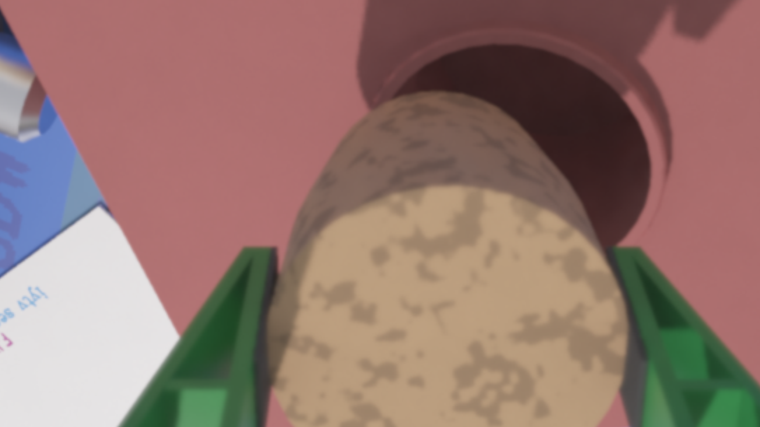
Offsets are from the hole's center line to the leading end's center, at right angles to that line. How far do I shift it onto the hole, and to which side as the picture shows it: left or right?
8 mm to the right
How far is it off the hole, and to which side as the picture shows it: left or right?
8 mm to the left
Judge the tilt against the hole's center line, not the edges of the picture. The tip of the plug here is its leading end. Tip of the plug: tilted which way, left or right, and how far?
11° to the left
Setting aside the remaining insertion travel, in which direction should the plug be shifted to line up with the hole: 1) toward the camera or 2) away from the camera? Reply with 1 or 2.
1
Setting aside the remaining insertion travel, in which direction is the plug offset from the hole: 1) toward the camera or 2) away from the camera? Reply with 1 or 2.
2
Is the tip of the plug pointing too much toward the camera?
No
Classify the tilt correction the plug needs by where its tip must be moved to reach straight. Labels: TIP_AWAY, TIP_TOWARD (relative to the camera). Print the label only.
TIP_TOWARD
